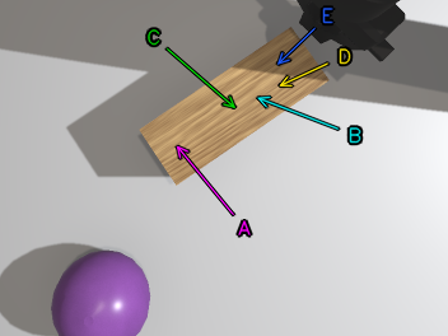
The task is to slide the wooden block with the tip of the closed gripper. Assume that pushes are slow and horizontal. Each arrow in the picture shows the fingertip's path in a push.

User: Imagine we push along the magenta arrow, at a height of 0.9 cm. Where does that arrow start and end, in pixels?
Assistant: From (233, 214) to (177, 146)

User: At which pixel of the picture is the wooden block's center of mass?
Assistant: (232, 107)

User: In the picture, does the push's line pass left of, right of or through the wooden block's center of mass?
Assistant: Left of it

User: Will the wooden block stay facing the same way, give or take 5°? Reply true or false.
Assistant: false
